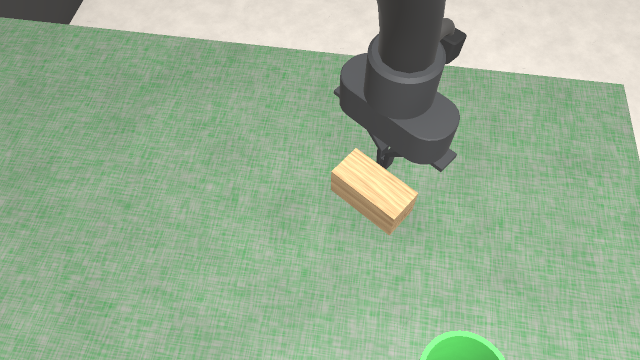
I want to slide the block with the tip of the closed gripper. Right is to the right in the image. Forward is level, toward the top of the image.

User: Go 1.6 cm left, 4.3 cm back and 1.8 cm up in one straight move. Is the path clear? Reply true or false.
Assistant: false
